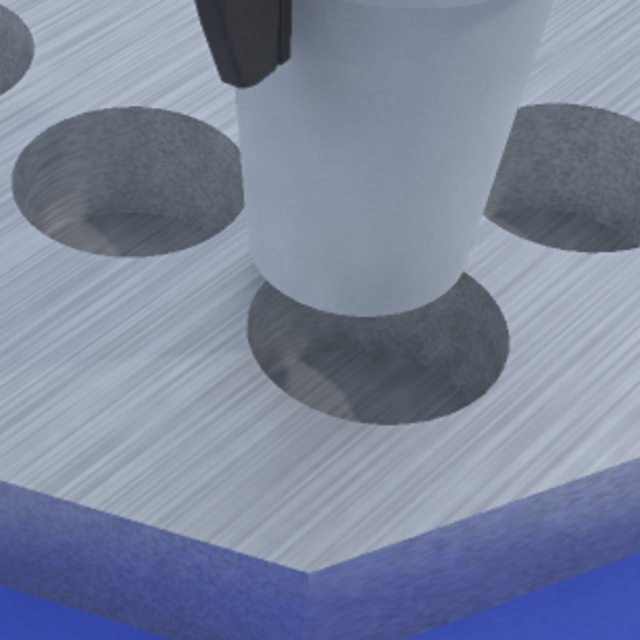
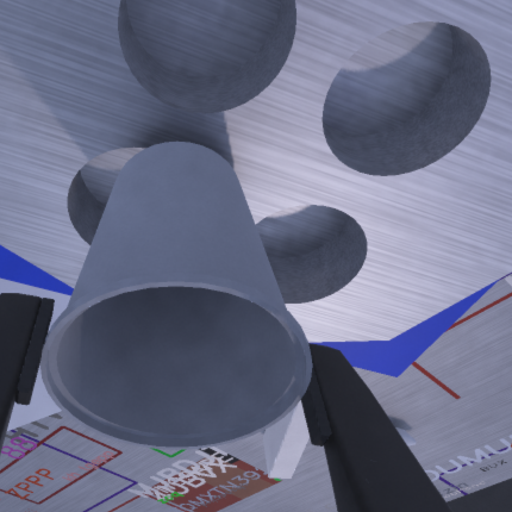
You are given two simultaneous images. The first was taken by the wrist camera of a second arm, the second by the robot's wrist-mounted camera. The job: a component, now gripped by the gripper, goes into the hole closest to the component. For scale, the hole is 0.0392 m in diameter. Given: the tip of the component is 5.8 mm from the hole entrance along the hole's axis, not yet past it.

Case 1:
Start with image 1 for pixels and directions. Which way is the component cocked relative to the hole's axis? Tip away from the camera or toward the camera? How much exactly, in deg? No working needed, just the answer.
0 degrees

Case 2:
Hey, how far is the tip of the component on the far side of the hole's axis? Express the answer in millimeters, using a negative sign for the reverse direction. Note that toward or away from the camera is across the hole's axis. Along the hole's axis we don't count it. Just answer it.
+12.7
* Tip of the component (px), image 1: [357, 241]
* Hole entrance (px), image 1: [377, 329]
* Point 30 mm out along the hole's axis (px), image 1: [400, 167]
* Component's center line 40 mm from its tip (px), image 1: [385, 9]
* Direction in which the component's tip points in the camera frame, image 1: [-0.01, 0.65, 0.76]
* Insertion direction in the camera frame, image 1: [-0.01, 0.65, 0.76]
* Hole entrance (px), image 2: [137, 210]
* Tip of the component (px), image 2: [177, 198]
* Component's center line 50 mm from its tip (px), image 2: [176, 346]
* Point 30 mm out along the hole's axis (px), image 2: [129, 283]
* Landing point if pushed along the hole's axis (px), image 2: [177, 186]
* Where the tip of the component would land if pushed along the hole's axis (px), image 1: [354, 270]
